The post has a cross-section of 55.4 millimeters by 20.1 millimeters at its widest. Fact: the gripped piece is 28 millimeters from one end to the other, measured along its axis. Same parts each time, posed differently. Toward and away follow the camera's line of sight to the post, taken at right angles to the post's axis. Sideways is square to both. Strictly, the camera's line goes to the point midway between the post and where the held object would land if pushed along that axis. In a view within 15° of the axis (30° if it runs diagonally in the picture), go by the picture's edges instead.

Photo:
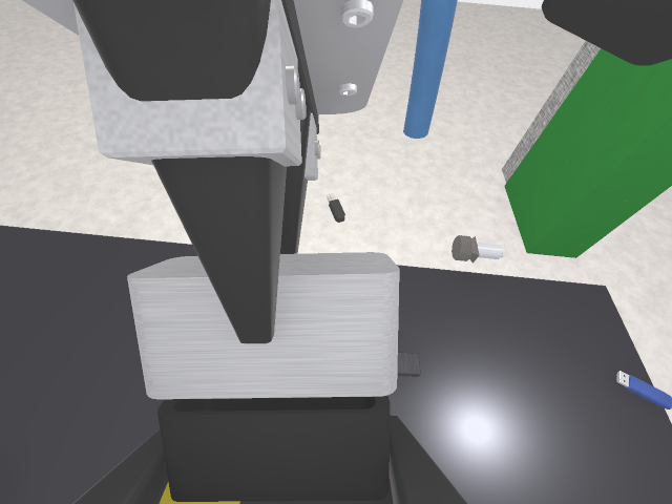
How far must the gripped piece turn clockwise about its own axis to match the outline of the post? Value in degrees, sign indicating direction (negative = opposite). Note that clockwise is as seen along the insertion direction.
0.0
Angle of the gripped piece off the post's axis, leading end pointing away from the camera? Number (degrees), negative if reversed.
0.0
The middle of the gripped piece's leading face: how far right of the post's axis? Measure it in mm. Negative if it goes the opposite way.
0.0
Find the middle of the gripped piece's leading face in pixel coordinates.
x=278, y=369
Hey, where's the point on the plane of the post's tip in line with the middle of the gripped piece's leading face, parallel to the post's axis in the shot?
x=279, y=386
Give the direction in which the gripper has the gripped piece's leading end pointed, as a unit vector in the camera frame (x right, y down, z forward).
[0.02, 0.98, 0.20]
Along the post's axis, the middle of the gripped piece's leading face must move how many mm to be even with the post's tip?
5.0 mm

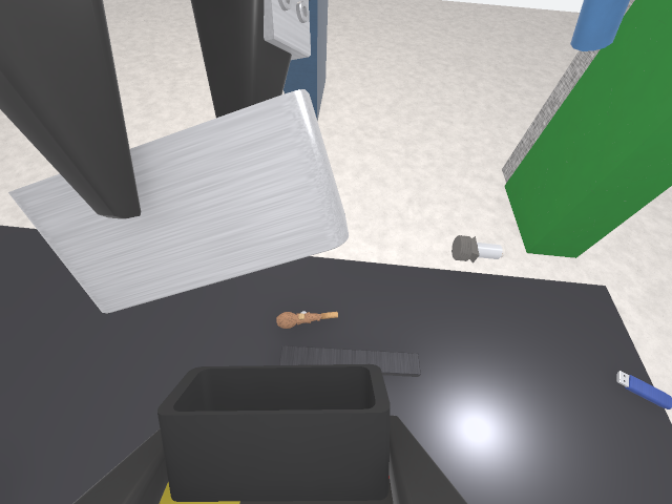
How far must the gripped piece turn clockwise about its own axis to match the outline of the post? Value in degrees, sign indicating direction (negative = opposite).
-0.9
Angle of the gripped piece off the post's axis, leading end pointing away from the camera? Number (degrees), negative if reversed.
+9.4
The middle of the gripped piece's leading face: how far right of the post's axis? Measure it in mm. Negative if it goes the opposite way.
-9.2
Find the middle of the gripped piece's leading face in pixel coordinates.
x=230, y=259
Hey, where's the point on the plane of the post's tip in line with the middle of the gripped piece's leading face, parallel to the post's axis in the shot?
x=242, y=386
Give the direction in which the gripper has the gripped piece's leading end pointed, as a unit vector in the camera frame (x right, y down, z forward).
[0.29, 0.86, 0.42]
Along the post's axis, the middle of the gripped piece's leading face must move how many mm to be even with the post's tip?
34.3 mm

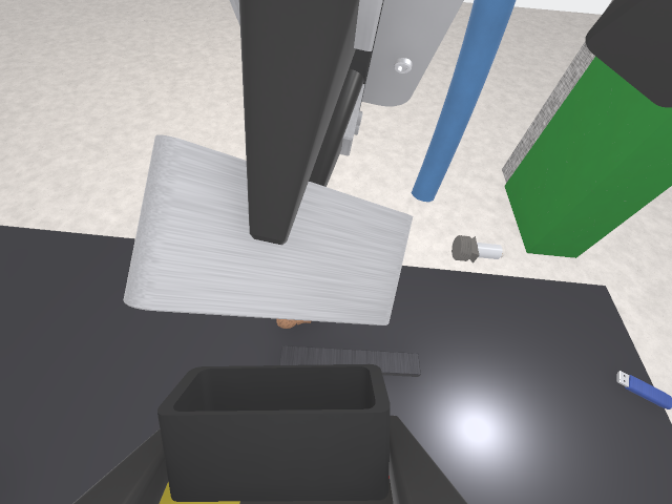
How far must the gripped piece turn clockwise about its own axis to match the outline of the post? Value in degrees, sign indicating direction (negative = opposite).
+29.9
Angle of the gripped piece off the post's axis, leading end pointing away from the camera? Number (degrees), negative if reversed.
-6.4
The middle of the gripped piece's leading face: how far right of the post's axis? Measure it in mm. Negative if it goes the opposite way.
-0.2
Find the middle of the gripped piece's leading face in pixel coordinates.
x=273, y=304
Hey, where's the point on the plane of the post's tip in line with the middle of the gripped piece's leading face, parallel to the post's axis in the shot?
x=278, y=392
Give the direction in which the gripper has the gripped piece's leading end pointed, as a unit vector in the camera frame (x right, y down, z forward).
[-0.21, 0.98, 0.04]
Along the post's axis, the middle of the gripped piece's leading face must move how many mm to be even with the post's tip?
23.6 mm

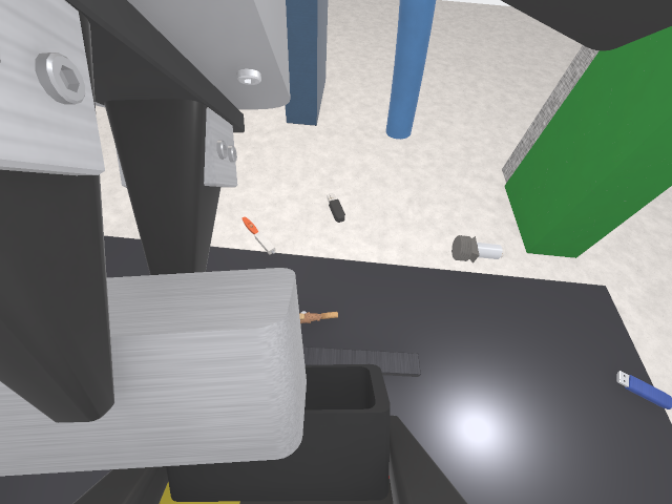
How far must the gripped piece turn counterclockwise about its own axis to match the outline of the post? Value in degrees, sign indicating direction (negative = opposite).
-1.7
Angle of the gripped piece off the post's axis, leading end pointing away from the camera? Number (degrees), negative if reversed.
+7.9
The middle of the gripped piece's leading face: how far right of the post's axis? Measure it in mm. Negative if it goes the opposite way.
-24.6
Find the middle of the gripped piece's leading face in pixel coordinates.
x=170, y=414
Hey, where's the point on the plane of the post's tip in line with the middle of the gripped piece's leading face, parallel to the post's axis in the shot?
x=172, y=427
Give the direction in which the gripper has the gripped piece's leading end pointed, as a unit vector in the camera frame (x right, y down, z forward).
[0.05, 0.93, 0.35]
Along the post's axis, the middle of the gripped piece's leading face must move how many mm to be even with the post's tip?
3.1 mm

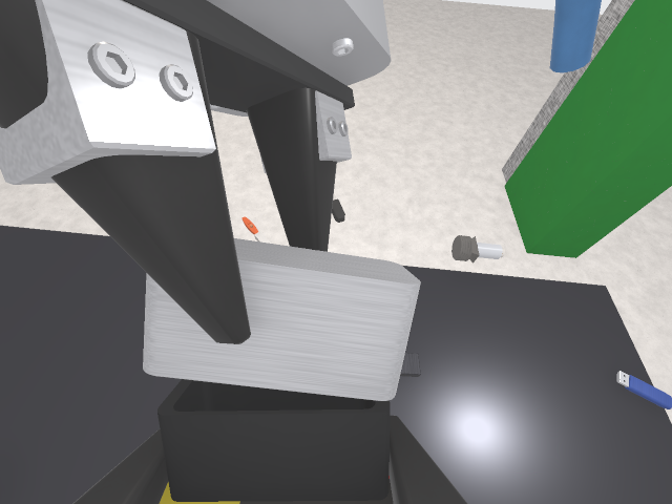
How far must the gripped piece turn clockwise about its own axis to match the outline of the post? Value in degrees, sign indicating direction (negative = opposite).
+3.2
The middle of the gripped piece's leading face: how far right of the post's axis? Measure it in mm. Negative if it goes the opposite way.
+0.1
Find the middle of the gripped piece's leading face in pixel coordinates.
x=277, y=361
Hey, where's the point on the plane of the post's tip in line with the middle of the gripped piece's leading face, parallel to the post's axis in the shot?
x=279, y=386
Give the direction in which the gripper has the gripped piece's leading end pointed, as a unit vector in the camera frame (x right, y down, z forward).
[-0.16, 0.97, 0.19]
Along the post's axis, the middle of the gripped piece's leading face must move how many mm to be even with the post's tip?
7.3 mm

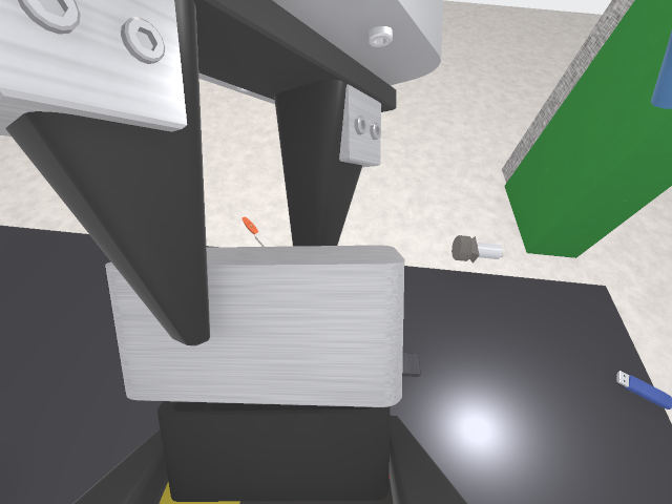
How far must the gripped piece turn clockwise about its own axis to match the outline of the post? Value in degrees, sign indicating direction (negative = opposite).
-3.5
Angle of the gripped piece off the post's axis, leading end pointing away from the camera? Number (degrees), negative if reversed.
-1.3
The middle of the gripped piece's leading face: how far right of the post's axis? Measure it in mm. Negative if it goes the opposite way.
-1.8
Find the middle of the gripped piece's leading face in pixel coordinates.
x=270, y=372
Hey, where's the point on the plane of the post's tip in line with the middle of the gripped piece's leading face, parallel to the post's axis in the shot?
x=273, y=404
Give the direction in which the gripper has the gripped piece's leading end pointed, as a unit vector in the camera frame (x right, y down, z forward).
[0.02, 0.98, 0.18]
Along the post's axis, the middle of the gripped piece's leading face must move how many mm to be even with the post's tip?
8.5 mm

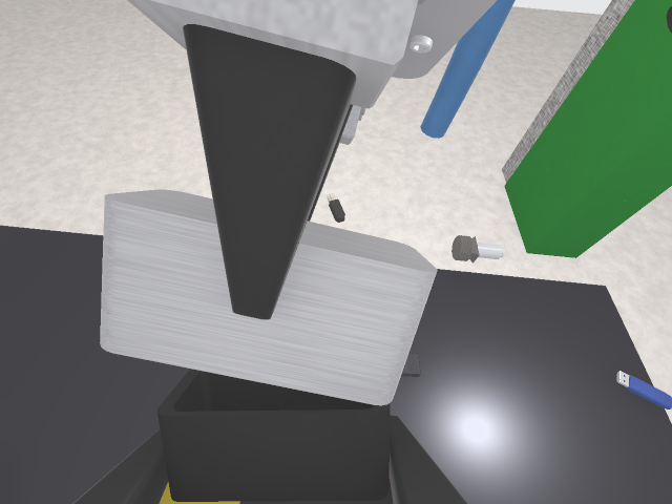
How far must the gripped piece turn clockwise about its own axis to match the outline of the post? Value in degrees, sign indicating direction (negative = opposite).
+1.0
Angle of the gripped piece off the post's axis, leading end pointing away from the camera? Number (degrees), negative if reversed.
+7.3
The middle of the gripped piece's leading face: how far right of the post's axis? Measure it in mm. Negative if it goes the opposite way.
-3.6
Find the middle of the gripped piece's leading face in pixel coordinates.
x=261, y=346
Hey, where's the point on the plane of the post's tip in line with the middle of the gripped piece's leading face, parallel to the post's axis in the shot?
x=265, y=409
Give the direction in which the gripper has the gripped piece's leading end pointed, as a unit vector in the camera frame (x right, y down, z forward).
[-0.23, 0.94, 0.26]
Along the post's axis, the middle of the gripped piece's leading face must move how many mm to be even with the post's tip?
16.0 mm

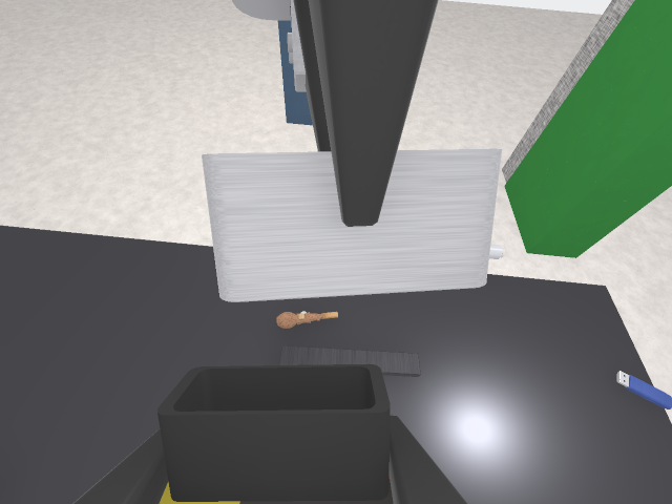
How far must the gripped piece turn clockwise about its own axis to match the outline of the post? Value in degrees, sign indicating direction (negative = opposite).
+6.2
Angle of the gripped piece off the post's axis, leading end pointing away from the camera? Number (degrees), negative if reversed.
+3.5
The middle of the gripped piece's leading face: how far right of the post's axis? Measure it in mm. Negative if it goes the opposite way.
+19.2
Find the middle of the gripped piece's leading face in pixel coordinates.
x=351, y=277
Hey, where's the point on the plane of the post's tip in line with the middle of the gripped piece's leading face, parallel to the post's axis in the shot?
x=352, y=384
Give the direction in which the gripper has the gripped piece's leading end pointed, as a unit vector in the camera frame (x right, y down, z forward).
[0.02, 0.97, 0.26]
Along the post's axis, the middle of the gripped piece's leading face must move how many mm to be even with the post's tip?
29.1 mm
